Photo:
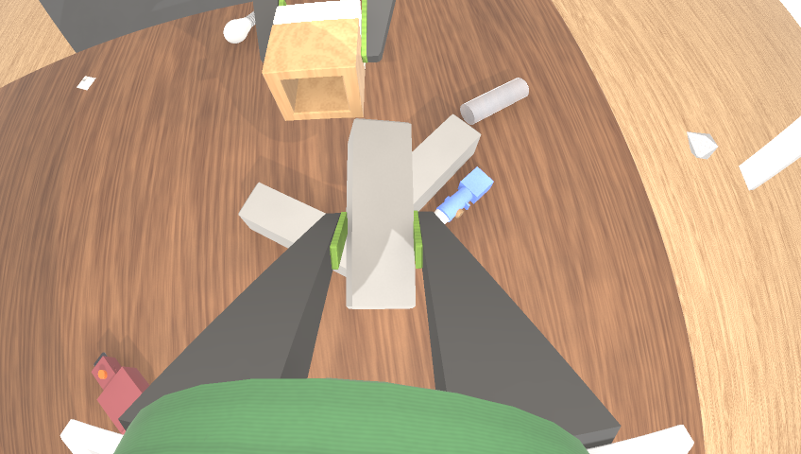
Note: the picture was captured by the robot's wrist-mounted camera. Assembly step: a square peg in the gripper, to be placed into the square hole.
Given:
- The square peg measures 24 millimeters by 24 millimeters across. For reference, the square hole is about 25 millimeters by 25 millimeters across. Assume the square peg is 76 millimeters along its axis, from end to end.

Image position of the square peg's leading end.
(377, 131)

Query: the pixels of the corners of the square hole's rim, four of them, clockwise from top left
(279, 81), (342, 76), (349, 111), (293, 114)

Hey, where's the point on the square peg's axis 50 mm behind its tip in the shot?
(378, 243)

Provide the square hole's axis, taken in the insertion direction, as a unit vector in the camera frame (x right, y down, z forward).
[-0.02, -0.96, 0.28]

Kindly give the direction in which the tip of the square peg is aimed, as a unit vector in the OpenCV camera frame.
[-0.02, -0.98, 0.21]

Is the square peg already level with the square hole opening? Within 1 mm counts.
no

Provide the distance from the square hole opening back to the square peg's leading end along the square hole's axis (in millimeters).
7.3 mm

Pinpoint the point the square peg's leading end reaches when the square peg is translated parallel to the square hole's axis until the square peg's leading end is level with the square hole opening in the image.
(378, 117)

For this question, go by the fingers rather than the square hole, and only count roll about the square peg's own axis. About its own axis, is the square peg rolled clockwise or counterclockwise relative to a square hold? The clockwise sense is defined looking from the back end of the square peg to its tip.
clockwise

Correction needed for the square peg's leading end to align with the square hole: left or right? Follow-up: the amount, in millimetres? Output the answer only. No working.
left, 27.3 mm

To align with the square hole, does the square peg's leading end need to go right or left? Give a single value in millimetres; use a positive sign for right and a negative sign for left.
-27.3

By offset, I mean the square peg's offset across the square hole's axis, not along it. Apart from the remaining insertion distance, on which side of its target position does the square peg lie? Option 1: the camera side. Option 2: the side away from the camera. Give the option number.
2

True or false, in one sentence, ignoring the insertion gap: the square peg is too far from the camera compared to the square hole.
True, it is too far from the camera.

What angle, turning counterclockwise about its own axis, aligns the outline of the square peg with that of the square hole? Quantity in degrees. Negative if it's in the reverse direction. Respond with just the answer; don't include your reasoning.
13

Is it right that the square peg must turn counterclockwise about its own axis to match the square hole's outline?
yes

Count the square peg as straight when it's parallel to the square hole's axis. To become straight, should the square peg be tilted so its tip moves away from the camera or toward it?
It should be tilted so its tip moves away from the camera.

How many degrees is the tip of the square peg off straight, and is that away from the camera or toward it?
5°, toward the camera
